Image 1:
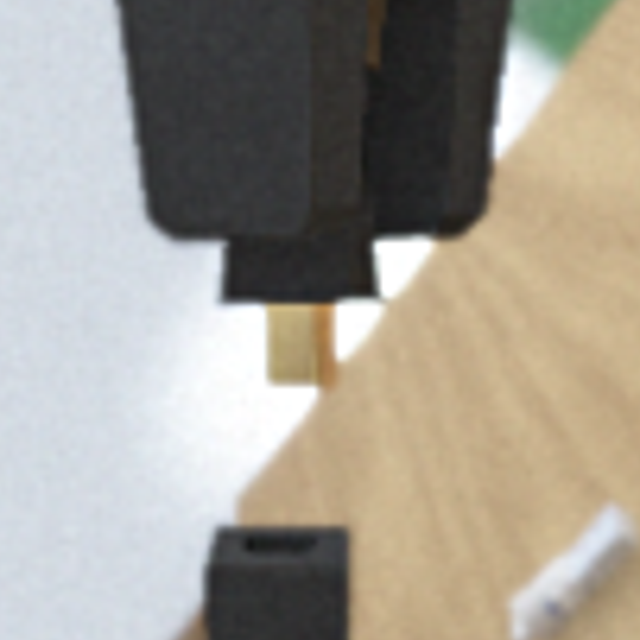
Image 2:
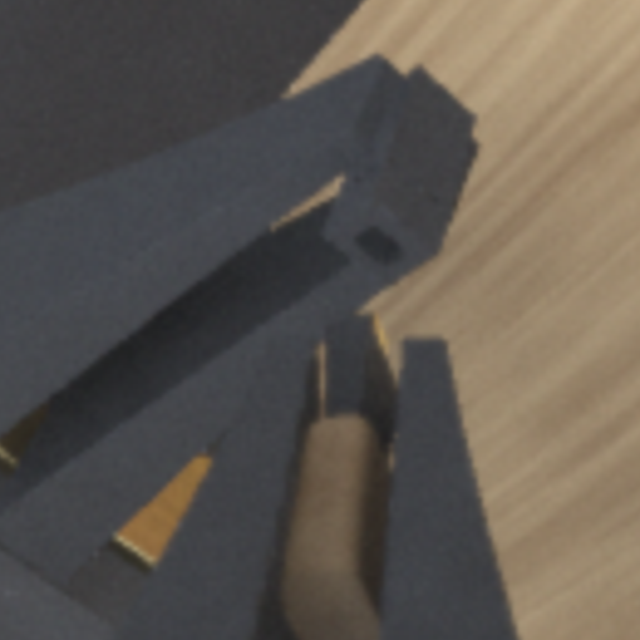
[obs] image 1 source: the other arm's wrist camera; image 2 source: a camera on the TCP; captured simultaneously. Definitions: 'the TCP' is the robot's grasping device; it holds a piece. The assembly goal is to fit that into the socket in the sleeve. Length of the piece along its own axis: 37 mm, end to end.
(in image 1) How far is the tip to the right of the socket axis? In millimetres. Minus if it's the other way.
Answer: +1.6
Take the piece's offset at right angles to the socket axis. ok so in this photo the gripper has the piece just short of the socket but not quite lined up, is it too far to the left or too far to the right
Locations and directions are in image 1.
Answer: too far to the right
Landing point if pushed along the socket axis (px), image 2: [390, 258]
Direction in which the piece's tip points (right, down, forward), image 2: [-0.02, -0.37, 0.93]
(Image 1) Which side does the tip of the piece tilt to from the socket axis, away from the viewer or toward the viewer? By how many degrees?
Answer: 14° toward
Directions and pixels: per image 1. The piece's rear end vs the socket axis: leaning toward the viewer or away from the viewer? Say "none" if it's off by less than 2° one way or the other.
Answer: Away
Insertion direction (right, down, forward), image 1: [0.00, 0.97, 0.26]
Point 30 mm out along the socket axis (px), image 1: [269, 57]
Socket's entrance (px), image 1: [278, 543]
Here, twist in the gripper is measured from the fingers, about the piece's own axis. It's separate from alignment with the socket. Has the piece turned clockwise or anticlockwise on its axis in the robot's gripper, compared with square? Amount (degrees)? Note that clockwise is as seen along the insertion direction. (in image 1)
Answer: Hard to tell from this view: probably between 6° anticlockwise and 41° anticlockwise. A closer look or another angle would help.
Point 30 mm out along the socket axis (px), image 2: [302, 486]
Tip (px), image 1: [301, 388]
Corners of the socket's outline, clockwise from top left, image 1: [244, 533], [316, 534], [313, 553], [239, 552]
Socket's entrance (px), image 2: [379, 246]
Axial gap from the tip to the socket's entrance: 10.1 mm
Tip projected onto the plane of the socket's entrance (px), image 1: [304, 545]
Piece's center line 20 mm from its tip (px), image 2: [353, 471]
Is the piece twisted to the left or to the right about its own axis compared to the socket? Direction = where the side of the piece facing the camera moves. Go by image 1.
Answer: Left
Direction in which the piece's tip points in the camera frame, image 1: [0.01, 1.00, 0.02]
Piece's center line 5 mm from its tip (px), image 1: [300, 305]
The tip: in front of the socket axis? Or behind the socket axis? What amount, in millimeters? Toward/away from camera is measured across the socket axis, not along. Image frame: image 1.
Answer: 0.4 mm in front
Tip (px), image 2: [367, 330]
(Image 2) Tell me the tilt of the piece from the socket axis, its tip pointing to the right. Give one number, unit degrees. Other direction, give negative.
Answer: -6
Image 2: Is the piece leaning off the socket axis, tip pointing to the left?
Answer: Yes
